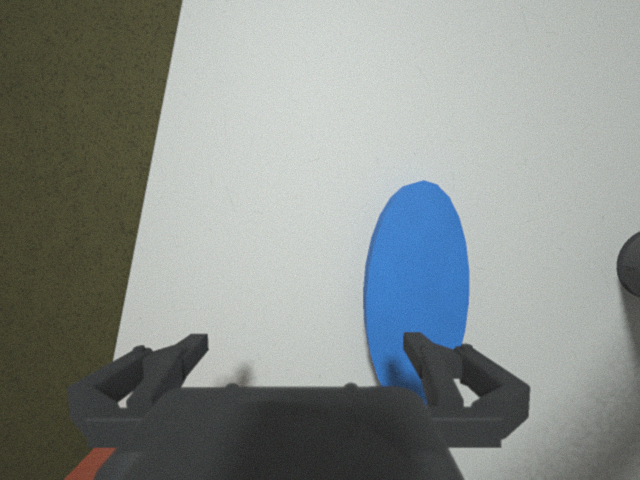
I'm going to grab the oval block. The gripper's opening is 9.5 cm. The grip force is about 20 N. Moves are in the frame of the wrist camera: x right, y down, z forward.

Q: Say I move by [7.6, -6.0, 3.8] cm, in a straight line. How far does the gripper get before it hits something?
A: All the way

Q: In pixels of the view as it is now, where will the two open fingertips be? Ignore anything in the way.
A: [355, 223] and [511, 221]

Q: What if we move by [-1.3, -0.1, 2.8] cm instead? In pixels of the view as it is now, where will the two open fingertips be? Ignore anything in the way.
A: [202, 325] and [367, 324]

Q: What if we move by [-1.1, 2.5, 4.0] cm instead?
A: [214, 360] and [368, 359]
